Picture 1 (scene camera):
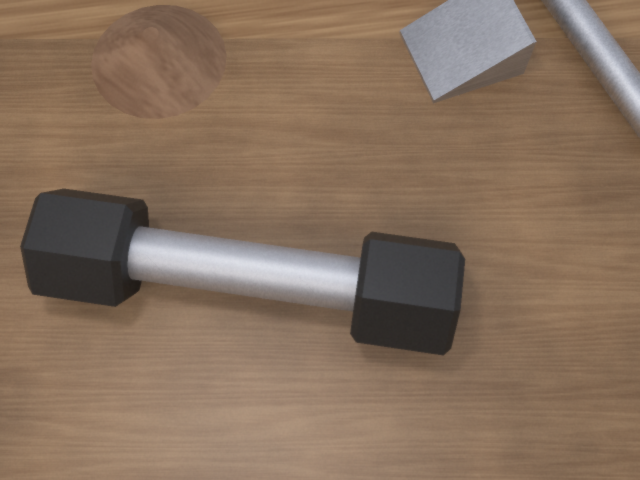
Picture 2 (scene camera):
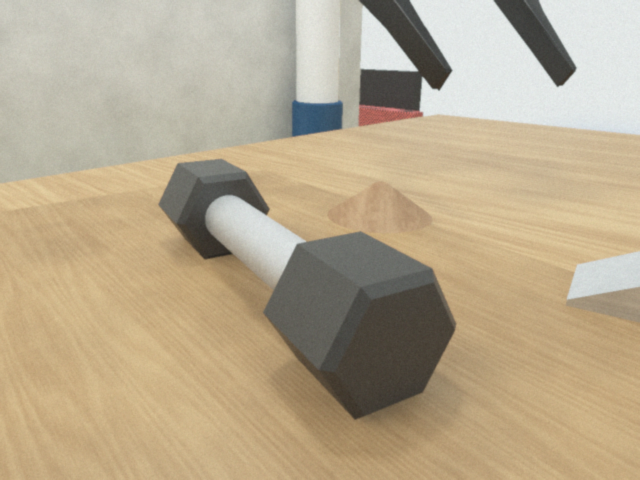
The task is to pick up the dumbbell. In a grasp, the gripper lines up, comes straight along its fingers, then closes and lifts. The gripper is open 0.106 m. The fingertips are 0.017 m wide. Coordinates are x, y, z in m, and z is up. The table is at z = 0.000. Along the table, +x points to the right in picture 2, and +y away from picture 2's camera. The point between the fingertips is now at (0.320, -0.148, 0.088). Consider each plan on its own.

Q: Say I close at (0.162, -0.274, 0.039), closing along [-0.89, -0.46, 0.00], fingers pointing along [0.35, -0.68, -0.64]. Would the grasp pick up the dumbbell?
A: No.

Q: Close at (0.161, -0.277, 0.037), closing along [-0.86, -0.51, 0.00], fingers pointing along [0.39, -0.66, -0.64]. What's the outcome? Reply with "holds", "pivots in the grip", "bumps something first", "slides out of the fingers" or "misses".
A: slides out of the fingers

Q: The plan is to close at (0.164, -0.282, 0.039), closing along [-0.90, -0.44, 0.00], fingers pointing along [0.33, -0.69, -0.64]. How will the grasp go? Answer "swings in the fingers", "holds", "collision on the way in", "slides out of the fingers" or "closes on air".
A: slides out of the fingers

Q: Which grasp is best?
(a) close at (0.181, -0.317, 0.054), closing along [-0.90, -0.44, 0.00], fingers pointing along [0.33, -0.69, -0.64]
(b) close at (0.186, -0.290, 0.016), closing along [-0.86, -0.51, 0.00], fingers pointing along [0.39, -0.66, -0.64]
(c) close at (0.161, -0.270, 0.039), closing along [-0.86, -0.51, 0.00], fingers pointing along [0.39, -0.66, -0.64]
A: (b)

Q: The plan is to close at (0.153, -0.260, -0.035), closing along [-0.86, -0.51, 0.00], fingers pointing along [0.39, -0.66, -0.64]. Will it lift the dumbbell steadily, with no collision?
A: No

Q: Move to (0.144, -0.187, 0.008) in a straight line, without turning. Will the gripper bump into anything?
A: Yes
